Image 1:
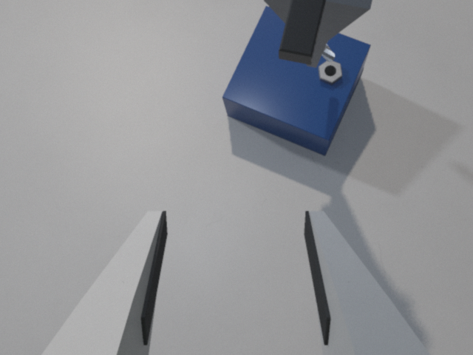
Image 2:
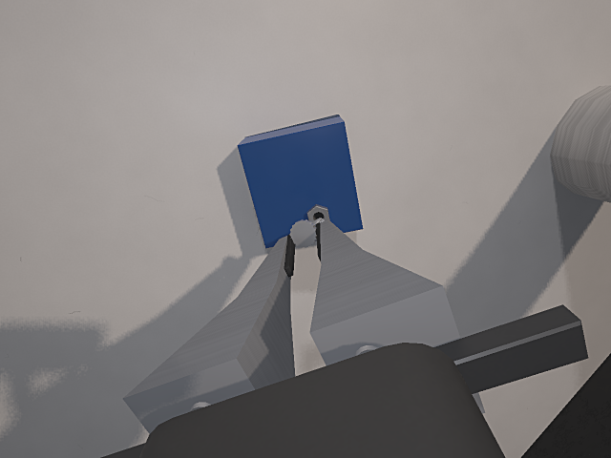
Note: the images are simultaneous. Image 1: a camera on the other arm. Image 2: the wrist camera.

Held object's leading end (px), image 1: (330, 56)
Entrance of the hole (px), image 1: (330, 70)
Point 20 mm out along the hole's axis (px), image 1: (333, 54)
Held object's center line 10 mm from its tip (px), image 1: (325, 51)
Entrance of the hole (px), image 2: (318, 217)
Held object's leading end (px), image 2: (320, 222)
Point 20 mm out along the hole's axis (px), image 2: (319, 230)
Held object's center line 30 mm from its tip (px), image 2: (304, 233)
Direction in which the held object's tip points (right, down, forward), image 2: [0.28, -0.17, 0.95]
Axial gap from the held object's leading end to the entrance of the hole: 13.5 mm
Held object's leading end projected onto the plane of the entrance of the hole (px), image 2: (319, 214)
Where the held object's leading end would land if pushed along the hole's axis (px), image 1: (328, 67)
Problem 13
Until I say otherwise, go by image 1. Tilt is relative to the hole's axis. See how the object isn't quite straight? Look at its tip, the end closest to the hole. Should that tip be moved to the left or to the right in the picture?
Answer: Left
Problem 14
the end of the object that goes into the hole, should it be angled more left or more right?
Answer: left
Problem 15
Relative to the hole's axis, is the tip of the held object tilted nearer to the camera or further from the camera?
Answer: Further
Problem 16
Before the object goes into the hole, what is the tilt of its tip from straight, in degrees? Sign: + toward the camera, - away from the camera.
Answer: -11°
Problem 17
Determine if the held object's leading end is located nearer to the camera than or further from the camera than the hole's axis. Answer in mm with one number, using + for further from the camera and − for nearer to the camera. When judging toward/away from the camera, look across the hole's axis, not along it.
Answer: +1.3
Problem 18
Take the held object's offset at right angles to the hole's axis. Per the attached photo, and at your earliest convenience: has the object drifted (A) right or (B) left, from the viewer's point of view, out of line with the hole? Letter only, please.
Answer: B
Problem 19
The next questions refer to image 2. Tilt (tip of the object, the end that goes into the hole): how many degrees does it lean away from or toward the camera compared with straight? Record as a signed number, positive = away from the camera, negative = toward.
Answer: 12°
